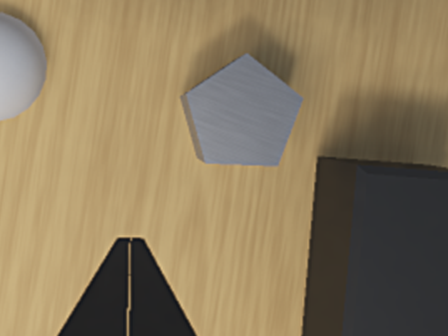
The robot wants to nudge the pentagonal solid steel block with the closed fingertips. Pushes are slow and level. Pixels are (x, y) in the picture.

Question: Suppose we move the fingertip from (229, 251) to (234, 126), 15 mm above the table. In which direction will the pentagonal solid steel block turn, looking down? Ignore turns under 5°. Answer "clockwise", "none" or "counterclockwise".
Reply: none
